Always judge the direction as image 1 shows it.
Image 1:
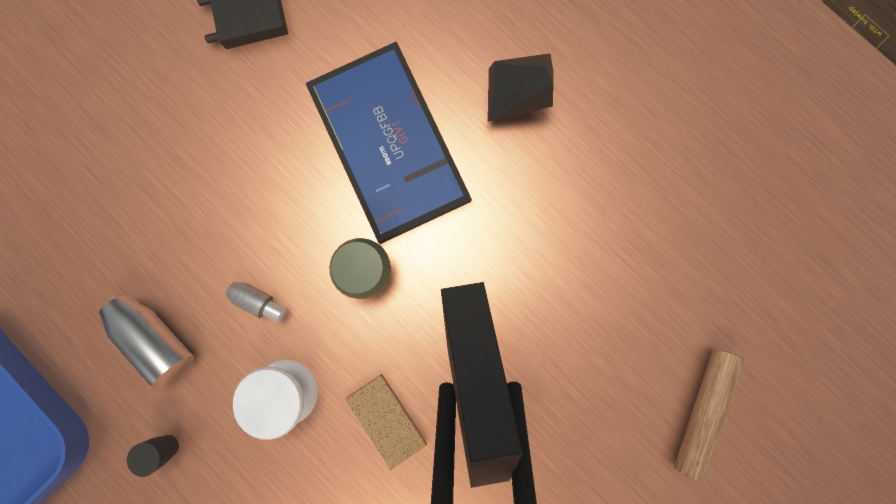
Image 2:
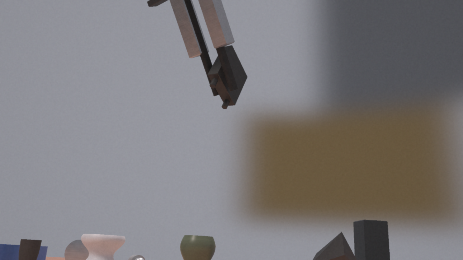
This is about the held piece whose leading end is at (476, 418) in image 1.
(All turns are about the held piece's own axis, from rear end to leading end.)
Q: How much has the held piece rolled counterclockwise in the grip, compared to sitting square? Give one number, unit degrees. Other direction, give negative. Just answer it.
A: 9
